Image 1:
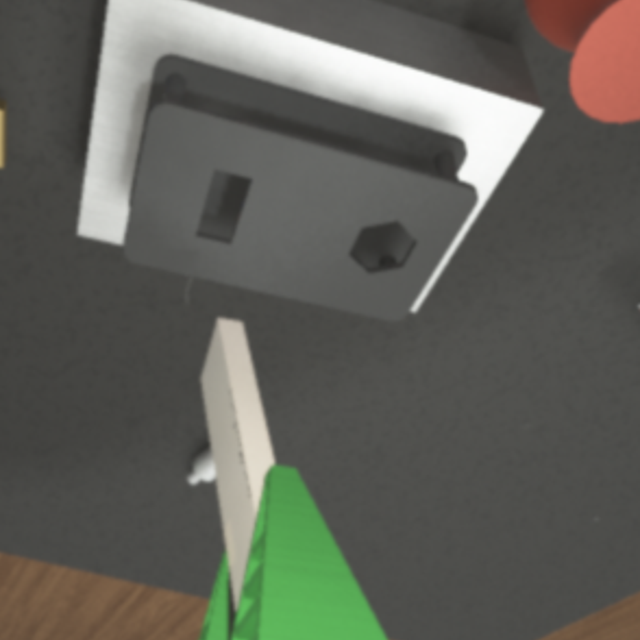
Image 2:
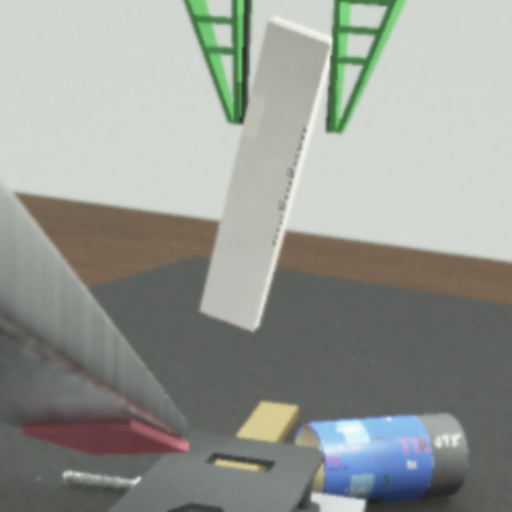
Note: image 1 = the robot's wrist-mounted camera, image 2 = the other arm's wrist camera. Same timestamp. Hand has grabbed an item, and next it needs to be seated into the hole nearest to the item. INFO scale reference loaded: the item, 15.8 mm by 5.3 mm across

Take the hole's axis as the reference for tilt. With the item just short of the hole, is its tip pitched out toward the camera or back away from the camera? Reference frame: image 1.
Back away from the camera
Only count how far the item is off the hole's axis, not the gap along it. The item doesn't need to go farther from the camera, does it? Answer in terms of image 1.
No, it doesn't.
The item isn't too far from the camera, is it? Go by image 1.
Yes, it is.
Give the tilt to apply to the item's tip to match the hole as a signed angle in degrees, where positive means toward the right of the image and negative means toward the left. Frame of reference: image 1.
+7°
